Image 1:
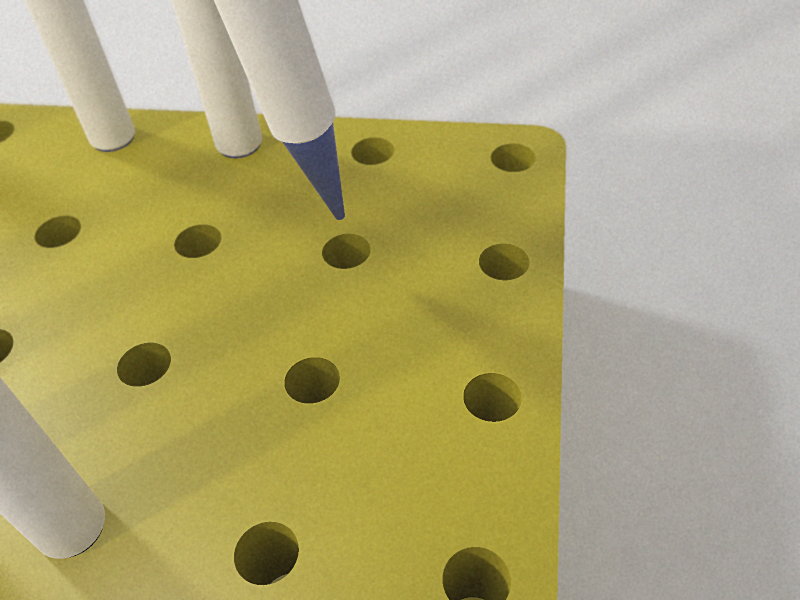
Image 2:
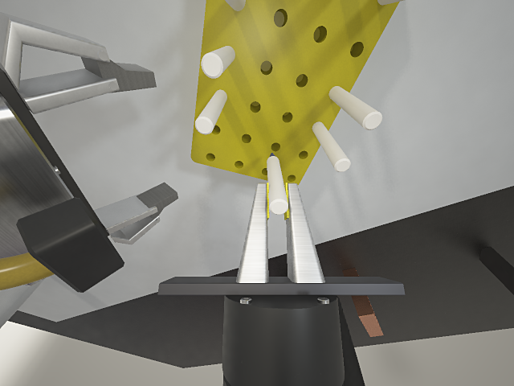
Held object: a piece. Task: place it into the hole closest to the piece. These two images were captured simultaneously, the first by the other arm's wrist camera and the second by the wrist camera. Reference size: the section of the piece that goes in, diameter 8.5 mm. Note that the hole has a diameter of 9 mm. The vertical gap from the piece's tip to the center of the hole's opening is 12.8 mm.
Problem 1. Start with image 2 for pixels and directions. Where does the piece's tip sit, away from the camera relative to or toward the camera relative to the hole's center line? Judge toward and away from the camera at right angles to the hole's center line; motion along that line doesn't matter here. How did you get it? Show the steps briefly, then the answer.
Image 2: tip at [271, 153], hole at [275, 147]
Image 1: tip at [340, 216], hole at [346, 250]
Let g be the gap along the axis, d the offset away from image 2's camera, and s the offset to the right in image 2
s ≈ -4.3 mm
In image 2 it looks 4.8 mm out along the axis: 0.44 g + 0.9 d + 0.02 s = 4.8
In image 1 it looks 5.9 mm out along the axis: 0.7 g + 0.12 d + 0.7 s = 5.9
Solving: g = 12.9 mm, d = -0.9 mm
Answer: Toward

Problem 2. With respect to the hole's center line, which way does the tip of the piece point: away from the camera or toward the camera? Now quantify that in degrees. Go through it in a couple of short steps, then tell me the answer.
If it were straight, the piece would be seen about 28° from end-on
It's seen about 19° from end-on
Its rear end leans 28 - 19 = 9° toward the camera, so its tip points away from the camera
Answer: 9° away

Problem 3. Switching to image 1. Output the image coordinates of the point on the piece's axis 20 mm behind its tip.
[304, 123]

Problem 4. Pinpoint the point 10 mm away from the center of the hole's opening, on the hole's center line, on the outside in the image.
[339, 210]

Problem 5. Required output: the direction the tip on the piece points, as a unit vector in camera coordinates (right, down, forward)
[0.21, 0.59, 0.78]

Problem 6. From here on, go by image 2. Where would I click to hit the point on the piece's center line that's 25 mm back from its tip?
[273, 163]

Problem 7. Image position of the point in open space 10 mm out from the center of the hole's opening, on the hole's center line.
[276, 152]

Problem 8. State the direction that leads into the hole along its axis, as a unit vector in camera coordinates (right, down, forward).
[0.01, -0.63, 0.77]

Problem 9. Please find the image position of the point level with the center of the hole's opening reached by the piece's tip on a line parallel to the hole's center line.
[271, 147]

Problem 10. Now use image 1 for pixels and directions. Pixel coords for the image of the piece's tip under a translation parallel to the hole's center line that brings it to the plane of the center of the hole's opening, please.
[348, 268]
